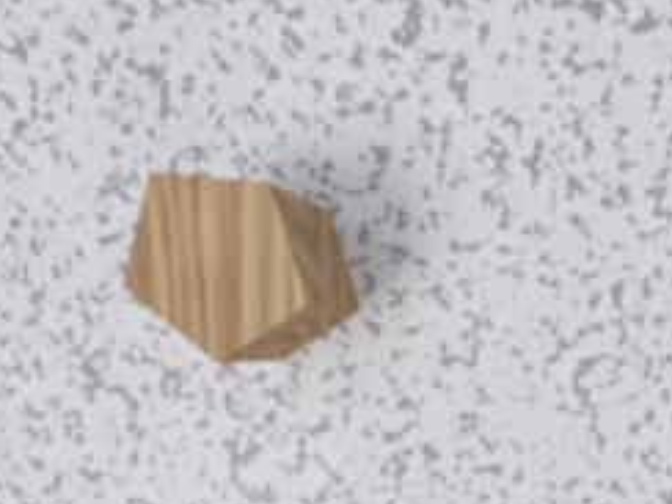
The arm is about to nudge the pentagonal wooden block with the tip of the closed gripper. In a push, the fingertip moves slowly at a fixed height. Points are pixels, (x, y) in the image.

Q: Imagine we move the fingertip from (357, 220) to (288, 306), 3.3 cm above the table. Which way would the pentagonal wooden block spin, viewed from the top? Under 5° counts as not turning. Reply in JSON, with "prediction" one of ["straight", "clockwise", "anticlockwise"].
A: {"prediction": "clockwise"}
